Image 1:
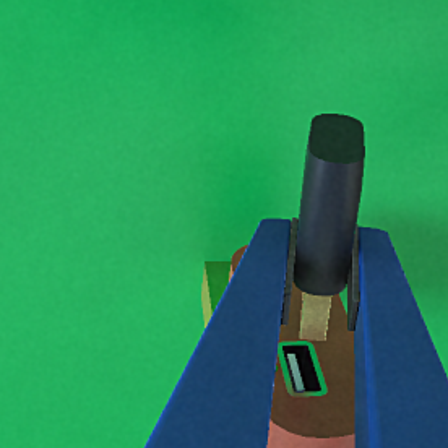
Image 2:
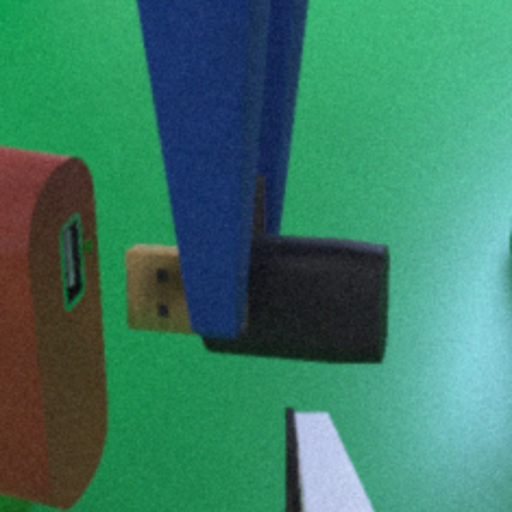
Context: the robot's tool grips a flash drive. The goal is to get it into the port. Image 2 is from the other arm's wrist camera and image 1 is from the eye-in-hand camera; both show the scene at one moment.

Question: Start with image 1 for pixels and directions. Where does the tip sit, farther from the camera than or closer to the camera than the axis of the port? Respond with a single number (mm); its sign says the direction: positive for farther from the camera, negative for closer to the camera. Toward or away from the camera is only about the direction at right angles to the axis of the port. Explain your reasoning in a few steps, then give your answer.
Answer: Image 1: tip at (313, 317), port at (301, 367)
Image 2: tip at (131, 286), port at (72, 262)
Let g be the gap along the axis, d the offset away from image 1's camera, and s the offset to the right in image 1
s ≈ 0.6 mm
In image 1 it looks 8.9 mm out along the axis: 0.76 g + 0.65 d = 8.9
In image 2 it looks 1.9 mm across the axis (down is positive): 0.97 d + 0.25 s = 1.9
Solving: g = 10.2 mm, d = 1.8 mm
So: 1.8
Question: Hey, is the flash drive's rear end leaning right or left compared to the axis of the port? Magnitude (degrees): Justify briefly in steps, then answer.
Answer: Tip at (313, 317)
30 mm back along its center line: (332, 175)
If it were straight, that would be at (339, 168)
The difference has a component of 6.1 px left
At about 6.19 px/mm, that's 6.1 / 6.19 = 1.0 mm
Its rear end leans asin(1.0 / 30) = 2° that way, so its tip points right
So: 2 degrees left
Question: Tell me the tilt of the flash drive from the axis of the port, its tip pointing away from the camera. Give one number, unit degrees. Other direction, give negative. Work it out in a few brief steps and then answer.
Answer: Tip at (313, 317)
30 mm back along its center line: (332, 175)
If it were straight, that would be at (339, 168)
The difference has a component of 7.7 px closer to the camera
At about 2.59 px/mm, that's 7.7 / 2.59 = 3.0 mm
Its rear end leans asin(3.0 / 30) = 6° that way, so its tip points farther from the camera
So: 6
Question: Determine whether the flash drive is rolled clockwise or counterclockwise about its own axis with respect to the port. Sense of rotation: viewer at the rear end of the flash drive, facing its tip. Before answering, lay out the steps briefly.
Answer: Across its tip, its midline runs from (300, 316) to (325, 318)
Matched to the port, that would run from (301, 318) to (325, 316)
So it's rolled about 14° clockwise
So: Clockwise
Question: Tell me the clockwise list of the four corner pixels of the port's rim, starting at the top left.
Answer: (281, 345), (307, 344), (322, 391), (293, 393)
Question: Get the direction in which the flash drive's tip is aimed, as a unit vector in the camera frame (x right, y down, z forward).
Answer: [-0.12, 0.86, 0.49]
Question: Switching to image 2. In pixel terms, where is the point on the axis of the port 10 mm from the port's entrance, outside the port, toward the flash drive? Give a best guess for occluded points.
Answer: (133, 273)
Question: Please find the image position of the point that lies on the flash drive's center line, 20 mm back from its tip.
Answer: (263, 295)
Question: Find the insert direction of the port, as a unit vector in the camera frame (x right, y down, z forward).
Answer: [-0.93, -0.17, 0.34]
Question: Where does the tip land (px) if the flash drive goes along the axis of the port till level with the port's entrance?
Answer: (69, 274)
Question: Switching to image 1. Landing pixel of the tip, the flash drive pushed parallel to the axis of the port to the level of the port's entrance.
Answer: (305, 361)
